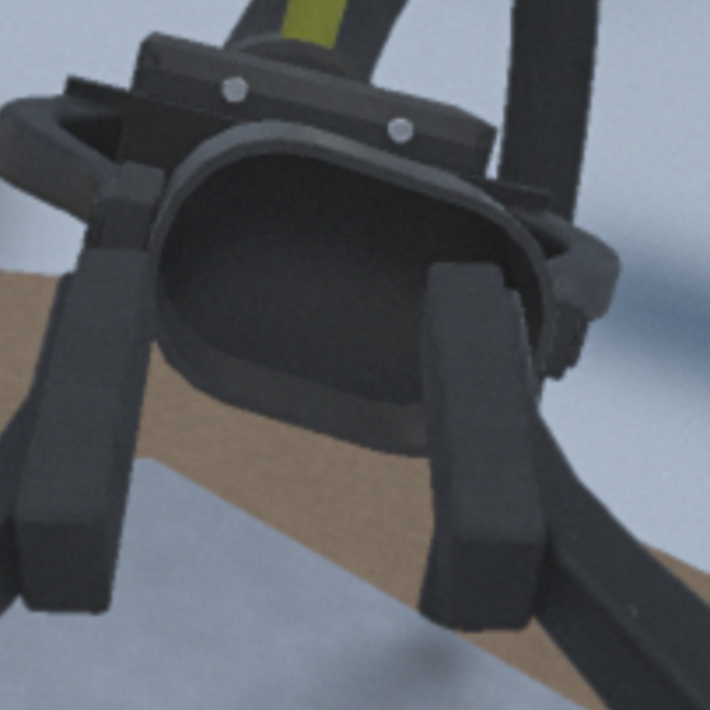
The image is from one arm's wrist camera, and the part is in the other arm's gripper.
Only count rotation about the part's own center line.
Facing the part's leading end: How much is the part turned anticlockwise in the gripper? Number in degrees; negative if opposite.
-4.8
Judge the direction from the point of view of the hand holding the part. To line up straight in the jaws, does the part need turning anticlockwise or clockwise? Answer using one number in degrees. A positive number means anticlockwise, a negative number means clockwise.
-4.8
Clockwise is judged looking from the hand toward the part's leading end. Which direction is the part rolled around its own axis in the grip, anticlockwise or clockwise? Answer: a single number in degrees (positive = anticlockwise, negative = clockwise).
4.8
